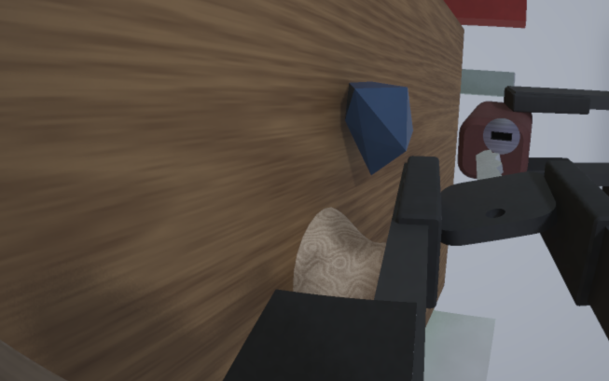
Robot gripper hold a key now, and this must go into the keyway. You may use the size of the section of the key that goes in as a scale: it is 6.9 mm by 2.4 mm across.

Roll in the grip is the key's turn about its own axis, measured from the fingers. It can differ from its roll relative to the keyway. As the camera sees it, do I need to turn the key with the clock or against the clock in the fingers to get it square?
with
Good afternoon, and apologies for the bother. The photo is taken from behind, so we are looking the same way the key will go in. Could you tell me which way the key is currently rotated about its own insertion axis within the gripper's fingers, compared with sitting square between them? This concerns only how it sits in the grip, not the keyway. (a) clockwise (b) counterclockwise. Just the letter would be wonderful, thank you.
b
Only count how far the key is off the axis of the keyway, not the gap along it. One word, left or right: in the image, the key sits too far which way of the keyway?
left
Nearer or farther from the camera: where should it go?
nearer
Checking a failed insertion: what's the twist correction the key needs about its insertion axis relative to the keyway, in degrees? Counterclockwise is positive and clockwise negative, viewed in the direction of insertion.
-14°
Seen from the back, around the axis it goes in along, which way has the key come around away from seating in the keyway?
Counterclockwise
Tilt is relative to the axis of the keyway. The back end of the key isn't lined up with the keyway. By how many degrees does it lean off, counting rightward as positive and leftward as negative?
+10°
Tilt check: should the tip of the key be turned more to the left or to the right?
right
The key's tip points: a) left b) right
a
